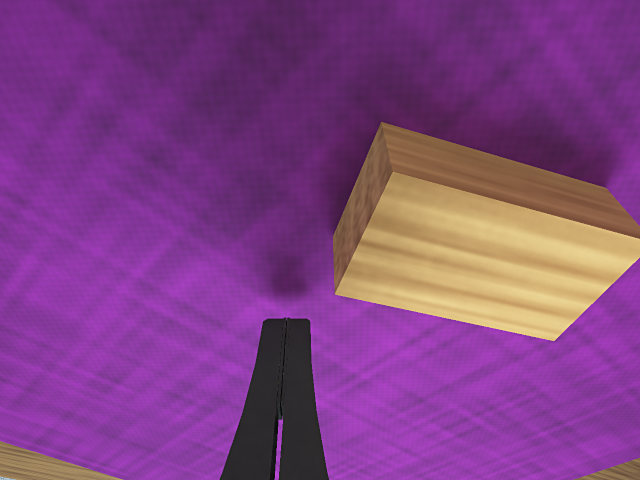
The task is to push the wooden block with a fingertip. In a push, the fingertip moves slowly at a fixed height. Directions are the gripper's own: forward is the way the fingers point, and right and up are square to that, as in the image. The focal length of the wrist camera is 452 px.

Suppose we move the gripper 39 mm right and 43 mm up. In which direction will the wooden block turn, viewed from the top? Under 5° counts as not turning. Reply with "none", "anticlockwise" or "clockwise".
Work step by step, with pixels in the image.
The push goes from (287, 324) to (463, 185).
In the image, it goes mostly right.
The center of mass is at (474, 239). Projected to the push's height, it's at (471, 233).
The push's line passes above the center of mass.
Pushing right, above the center of mass, turns it clockwise.
Answer: clockwise

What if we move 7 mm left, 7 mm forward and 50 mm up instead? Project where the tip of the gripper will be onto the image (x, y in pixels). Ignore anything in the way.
(241, 141)

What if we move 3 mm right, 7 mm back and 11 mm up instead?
(294, 316)
